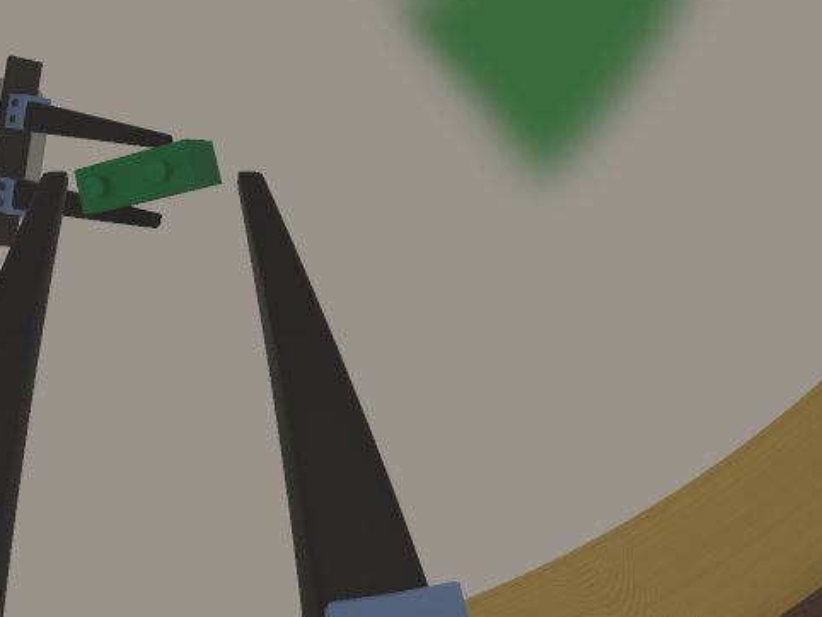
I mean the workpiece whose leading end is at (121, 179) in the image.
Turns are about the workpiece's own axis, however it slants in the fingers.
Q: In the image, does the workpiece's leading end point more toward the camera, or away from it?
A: toward
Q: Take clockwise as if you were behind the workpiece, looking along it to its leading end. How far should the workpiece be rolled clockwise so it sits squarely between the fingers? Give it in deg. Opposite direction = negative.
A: -22
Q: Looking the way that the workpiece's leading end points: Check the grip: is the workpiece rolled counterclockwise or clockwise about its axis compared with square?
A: clockwise
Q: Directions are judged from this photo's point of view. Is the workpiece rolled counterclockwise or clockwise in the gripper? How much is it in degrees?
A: counterclockwise, 22°
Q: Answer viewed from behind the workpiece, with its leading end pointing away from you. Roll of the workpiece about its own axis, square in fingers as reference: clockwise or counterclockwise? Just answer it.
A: clockwise
